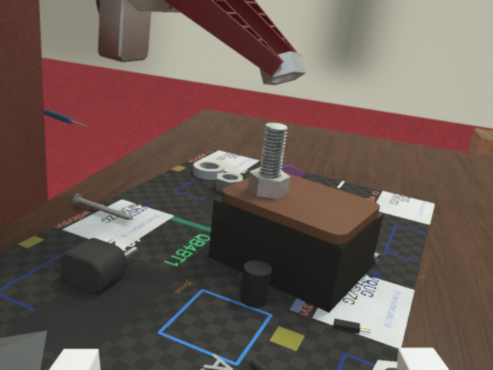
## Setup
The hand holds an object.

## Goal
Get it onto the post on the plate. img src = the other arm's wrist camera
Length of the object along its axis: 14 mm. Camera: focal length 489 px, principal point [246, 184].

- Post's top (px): [276, 125]
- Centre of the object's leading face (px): [284, 78]
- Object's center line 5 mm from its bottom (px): [282, 71]
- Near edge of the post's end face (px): [276, 128]
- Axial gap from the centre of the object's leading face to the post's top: 32.4 mm
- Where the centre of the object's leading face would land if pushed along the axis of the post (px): [278, 125]
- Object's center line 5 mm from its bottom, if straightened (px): [285, 71]

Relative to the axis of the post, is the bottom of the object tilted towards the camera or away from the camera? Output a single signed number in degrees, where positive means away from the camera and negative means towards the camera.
-22

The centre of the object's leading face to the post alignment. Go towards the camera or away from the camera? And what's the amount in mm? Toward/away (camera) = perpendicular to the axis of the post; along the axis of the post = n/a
Unclear from this view: somewhere between 5.0 mm towards and 8.0 mm away. I'd look again from closer, or from another side.

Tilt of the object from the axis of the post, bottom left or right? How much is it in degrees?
Right, 21°

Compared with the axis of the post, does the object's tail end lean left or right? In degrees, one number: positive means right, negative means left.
-21

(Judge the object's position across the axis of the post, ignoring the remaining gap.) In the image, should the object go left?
Yes

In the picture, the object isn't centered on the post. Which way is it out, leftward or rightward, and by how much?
Rightward, 1.2 mm
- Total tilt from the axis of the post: 30°
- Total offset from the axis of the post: 1.7 mm
